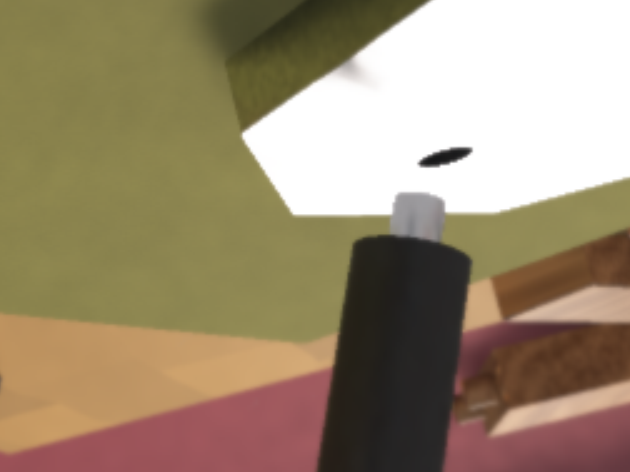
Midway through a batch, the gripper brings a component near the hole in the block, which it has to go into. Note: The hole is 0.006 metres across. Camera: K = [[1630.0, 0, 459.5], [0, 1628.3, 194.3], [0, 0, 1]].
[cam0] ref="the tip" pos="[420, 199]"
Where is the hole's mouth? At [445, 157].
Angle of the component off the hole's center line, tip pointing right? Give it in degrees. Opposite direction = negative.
22

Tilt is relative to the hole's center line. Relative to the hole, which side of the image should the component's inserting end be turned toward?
Left

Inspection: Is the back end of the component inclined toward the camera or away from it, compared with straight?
The back end is inclined 5° toward the camera.

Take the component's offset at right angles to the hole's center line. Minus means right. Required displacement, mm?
-3.8 mm

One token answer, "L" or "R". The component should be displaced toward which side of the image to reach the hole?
R

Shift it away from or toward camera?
Away

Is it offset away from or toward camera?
Toward

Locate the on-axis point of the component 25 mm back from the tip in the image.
[385, 436]

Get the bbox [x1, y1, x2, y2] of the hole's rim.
[419, 147, 471, 167]

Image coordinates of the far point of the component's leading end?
[422, 207]

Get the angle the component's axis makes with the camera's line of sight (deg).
72 degrees

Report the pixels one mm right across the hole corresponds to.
8.9

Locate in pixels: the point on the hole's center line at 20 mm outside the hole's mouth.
[490, 326]

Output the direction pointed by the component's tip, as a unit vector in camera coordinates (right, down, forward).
[0.13, -0.94, 0.32]

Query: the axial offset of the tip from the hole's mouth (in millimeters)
7.4 mm

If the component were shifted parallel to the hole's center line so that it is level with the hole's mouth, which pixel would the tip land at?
[403, 133]

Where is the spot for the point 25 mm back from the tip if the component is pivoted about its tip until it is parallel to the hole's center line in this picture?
[481, 432]
